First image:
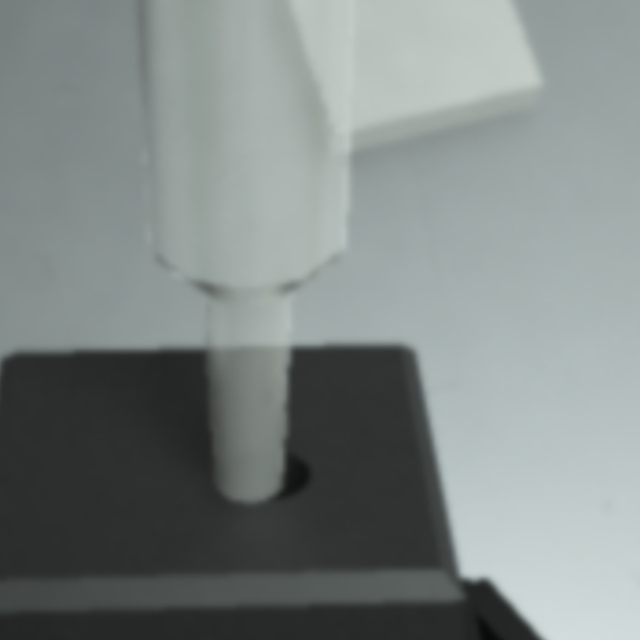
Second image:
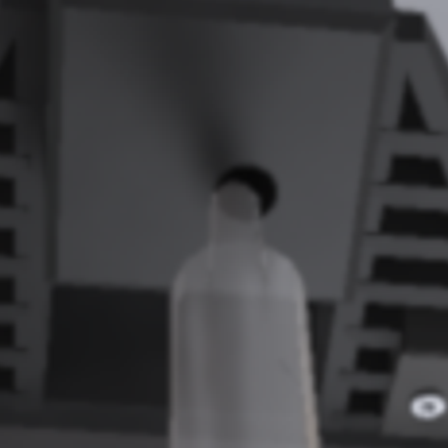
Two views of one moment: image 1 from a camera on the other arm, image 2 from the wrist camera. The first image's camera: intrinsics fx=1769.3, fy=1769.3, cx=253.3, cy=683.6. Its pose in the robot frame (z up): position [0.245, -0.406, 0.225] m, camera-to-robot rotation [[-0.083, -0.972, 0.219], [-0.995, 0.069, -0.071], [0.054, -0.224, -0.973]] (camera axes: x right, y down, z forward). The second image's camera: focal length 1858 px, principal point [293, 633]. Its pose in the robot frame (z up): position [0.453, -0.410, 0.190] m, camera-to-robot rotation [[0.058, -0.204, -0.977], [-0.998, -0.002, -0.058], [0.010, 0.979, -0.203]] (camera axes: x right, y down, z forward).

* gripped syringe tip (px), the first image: [248, 482]
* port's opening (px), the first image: [264, 474]
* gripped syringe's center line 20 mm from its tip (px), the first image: [246, 203]
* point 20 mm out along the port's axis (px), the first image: [264, 198]
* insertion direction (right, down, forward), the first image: [0.01, 0.76, 0.65]
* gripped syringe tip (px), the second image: [234, 203]
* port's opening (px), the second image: [246, 193]
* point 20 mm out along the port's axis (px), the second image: [252, 303]
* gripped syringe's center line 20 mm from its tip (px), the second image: [238, 313]
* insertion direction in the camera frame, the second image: [-0.04, -0.67, 0.74]
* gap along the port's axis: 0.2 mm
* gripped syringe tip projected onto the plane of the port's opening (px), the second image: [234, 202]
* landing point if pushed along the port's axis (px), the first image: [248, 484]
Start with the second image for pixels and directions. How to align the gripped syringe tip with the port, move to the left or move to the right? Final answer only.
right
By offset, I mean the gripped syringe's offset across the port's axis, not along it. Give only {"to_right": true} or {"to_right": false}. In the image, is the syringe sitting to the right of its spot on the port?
{"to_right": false}
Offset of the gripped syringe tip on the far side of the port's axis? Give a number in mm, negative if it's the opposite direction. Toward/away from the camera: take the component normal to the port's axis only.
1.0
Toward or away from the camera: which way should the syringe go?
Toward the camera
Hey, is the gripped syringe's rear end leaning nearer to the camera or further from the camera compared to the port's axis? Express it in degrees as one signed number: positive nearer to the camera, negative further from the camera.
0
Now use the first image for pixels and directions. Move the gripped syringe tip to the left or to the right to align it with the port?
right
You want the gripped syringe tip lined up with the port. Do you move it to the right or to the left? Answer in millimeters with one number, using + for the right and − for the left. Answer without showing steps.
1.1
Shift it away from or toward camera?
Away
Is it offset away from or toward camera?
Toward
